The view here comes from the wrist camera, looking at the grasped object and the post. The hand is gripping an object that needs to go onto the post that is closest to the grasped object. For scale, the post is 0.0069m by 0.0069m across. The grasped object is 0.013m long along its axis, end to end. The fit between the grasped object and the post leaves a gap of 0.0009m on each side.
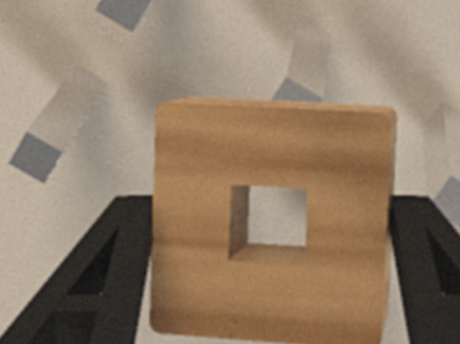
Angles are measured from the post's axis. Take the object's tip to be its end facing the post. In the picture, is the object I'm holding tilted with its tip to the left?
No
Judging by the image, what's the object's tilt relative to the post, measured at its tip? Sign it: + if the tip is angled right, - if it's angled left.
7°
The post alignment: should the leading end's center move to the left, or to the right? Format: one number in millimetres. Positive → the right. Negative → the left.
-1.6
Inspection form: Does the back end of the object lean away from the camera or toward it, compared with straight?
The back end leans 16° toward the camera.
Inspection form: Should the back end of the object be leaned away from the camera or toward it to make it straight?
The back end should be leaned 16° away from the camera.
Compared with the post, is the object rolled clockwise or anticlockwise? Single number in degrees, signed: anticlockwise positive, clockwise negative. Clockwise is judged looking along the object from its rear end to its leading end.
+31
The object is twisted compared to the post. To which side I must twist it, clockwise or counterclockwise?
Clockwise
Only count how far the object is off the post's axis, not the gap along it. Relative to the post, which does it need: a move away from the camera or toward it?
away
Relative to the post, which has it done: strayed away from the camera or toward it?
toward
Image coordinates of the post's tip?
x=293, y=104
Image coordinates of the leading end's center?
x=284, y=209
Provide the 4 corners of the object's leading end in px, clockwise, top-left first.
x=181, y=96, x=398, y=106, x=388, y=324, x=174, y=308
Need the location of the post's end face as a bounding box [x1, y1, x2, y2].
[264, 76, 322, 132]
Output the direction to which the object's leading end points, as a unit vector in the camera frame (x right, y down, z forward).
[0.16, -0.07, 0.99]
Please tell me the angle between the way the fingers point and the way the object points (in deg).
21 degrees
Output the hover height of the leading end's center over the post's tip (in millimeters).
49.0 mm
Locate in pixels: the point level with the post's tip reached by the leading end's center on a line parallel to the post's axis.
x=308, y=80
